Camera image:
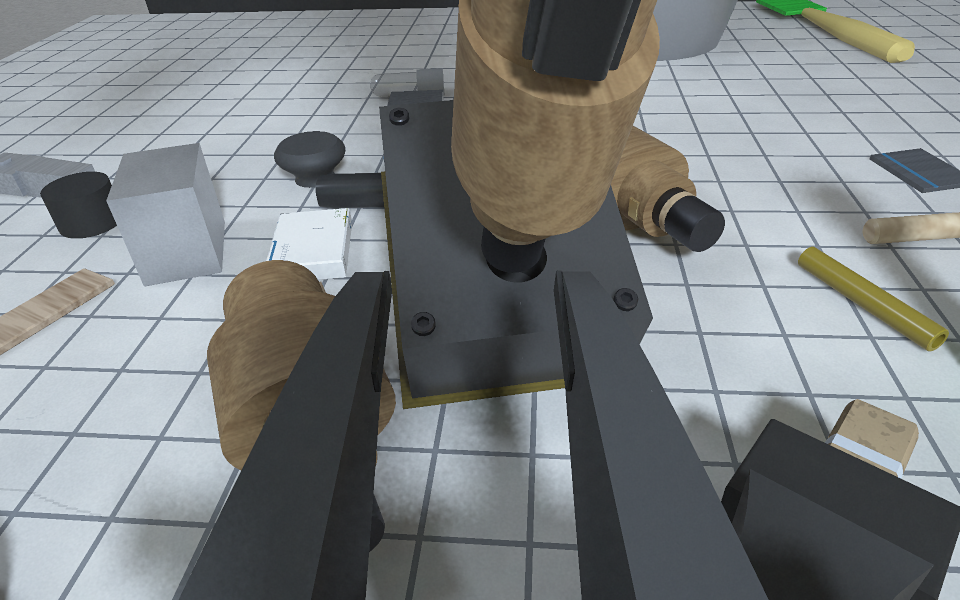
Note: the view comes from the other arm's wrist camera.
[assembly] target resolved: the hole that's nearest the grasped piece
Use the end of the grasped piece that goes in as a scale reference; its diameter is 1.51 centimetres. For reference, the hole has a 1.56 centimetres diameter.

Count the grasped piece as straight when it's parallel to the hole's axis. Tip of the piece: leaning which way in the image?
Left

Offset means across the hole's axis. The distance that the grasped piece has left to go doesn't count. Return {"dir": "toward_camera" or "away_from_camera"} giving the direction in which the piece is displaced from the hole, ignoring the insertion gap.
{"dir": "toward_camera"}

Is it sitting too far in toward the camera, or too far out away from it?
Too far in toward the camera

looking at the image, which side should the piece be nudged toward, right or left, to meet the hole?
right

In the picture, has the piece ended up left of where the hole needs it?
Yes

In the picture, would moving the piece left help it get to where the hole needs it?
No
